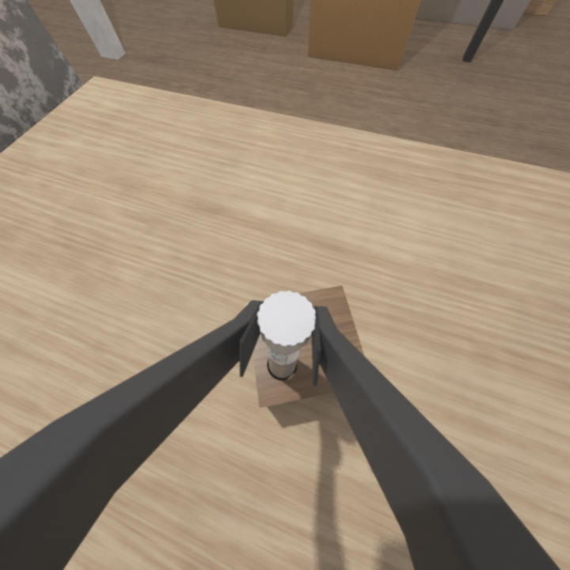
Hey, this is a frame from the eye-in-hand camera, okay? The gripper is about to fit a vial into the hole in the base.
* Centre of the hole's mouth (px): x=282, y=364
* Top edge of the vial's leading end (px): x=282, y=352
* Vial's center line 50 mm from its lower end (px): x=284, y=342
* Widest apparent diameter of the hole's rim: 32 px
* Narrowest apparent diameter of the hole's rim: 30 px
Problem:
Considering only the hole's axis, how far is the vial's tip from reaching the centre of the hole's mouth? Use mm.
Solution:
Unclear when looking along the axis: roughly 0 to 10 mm. A look from the side would settle it.
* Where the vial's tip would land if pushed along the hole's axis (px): x=282, y=364
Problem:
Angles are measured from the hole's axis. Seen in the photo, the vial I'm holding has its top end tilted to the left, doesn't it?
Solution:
No
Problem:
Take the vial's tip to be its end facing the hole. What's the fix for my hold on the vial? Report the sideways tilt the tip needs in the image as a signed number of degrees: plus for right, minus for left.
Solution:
3.3°
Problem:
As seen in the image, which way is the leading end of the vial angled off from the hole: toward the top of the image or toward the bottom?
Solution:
bottom
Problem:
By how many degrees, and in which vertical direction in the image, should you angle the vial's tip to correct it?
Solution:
5.2° up
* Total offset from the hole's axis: 0 mm
